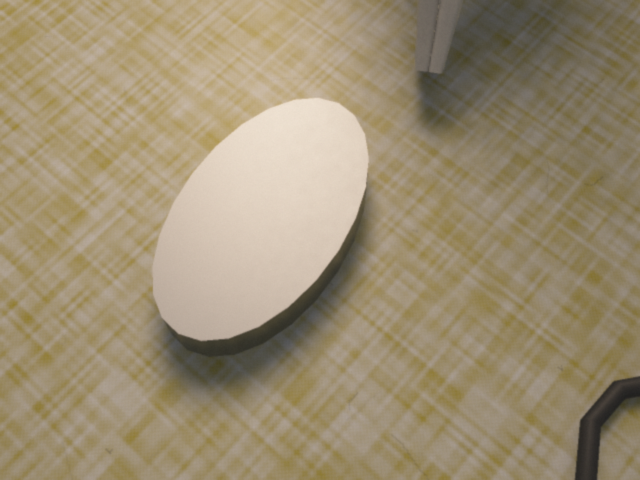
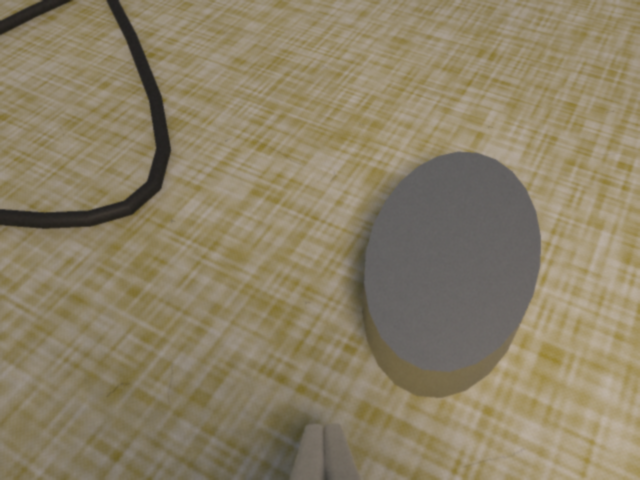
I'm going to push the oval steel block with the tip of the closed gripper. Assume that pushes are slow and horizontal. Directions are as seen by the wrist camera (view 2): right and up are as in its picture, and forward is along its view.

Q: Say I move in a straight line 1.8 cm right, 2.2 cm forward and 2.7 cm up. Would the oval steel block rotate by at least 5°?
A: No

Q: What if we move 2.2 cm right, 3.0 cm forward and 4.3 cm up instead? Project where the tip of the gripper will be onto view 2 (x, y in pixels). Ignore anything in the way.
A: [403, 272]

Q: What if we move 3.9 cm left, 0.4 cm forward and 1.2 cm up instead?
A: [156, 410]

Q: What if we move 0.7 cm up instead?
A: [324, 436]
